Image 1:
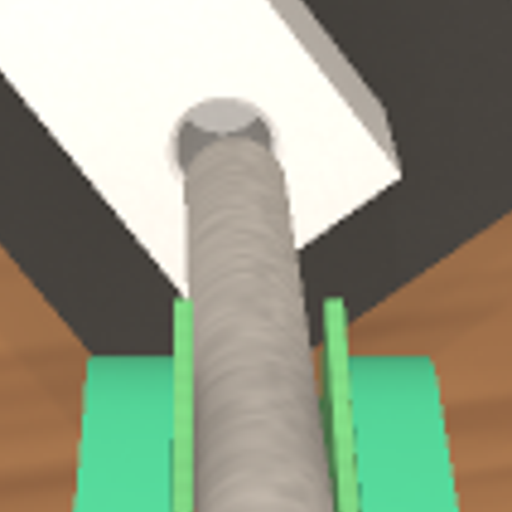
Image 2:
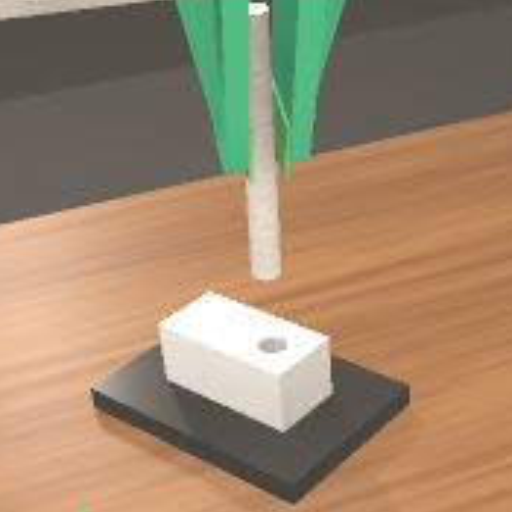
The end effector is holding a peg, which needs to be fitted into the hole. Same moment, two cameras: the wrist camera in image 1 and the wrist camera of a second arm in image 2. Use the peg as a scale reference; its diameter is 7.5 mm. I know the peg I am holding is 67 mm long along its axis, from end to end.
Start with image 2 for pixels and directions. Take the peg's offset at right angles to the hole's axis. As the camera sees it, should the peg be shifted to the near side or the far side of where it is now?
the near side
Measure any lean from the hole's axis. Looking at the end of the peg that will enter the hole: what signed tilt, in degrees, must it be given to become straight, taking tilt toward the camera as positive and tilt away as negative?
2°
